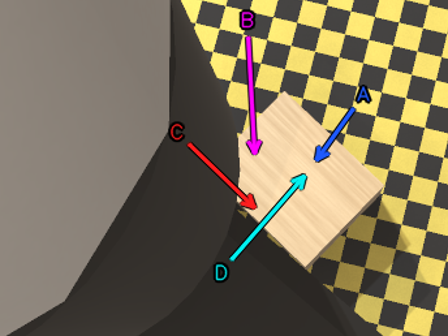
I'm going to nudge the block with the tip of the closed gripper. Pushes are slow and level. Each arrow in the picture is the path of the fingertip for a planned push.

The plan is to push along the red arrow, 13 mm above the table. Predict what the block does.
It slides, and turns counterclockwise by about 30° (seen from above).
